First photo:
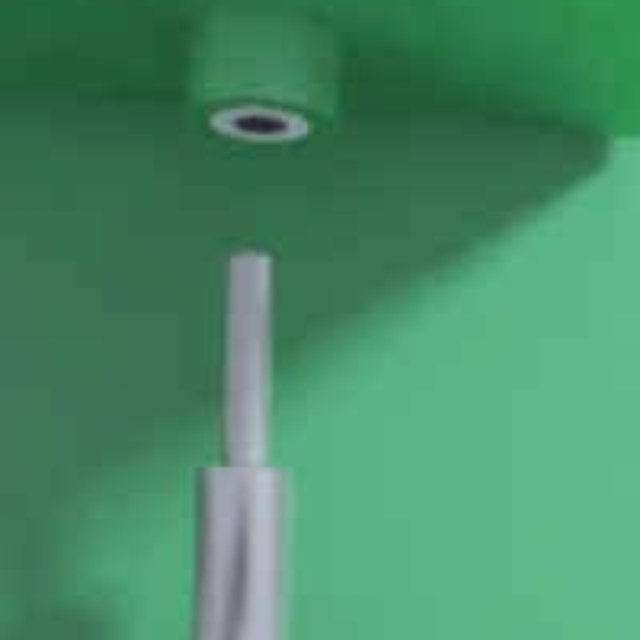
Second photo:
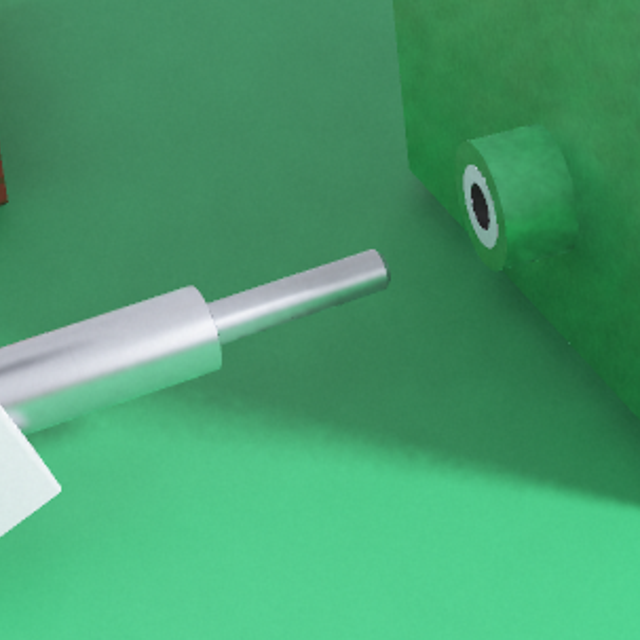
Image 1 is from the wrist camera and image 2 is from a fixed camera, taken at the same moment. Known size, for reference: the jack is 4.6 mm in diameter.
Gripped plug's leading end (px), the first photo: (250, 252)
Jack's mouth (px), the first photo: (260, 124)
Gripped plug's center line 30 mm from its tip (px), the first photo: (241, 620)
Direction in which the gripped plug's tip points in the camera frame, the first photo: [0.02, -1.00, 0.03]
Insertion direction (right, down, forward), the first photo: [0.07, -0.99, 0.08]
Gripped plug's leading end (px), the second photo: (384, 267)
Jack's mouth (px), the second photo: (480, 206)
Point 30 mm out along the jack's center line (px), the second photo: (173, 286)
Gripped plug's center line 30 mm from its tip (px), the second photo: (79, 369)
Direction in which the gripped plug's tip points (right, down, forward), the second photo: [0.88, -0.30, 0.37]
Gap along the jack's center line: 9.9 mm
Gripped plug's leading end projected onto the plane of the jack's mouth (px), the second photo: (482, 241)
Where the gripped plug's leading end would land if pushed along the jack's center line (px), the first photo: (258, 139)
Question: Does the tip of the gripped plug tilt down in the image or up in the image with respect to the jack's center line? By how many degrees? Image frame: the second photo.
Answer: Up, 4°
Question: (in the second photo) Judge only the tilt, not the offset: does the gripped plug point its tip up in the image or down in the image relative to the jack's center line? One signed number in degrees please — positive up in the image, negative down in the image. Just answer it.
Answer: +4
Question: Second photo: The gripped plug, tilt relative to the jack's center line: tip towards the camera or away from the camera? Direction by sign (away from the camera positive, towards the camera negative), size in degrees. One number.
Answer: +1
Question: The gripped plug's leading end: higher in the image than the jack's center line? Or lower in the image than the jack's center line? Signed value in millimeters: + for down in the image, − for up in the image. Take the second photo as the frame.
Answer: +3.2
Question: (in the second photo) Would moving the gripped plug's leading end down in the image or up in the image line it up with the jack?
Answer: Up
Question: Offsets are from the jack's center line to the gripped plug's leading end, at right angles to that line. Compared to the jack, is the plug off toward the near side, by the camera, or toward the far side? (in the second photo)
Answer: Toward the far side, 2.0 mm.
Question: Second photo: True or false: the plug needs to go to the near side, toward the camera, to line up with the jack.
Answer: True
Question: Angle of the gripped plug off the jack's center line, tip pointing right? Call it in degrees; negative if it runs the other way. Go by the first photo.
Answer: -3
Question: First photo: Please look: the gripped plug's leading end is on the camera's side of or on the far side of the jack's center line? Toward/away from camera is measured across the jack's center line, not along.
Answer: Far side
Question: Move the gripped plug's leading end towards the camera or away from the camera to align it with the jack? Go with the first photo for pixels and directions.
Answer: Towards
